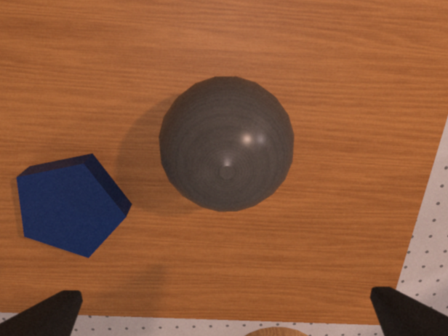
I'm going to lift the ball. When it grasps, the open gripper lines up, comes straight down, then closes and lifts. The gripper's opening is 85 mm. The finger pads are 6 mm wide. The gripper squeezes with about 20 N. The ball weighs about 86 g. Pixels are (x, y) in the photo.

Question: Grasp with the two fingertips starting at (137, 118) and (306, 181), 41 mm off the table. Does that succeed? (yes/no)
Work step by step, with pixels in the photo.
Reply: Way in: clear.
The fingers overlap it by 24 mm from their tips.
Width at the pads: 61 mm
Once gripped, the pads press on it about 10° from head-on.
Weight: about 86 g
Center of mass: (226, 144), 1 mm horizontally from the middle of where it's gripped
The pads can hold that.
Answer: yes
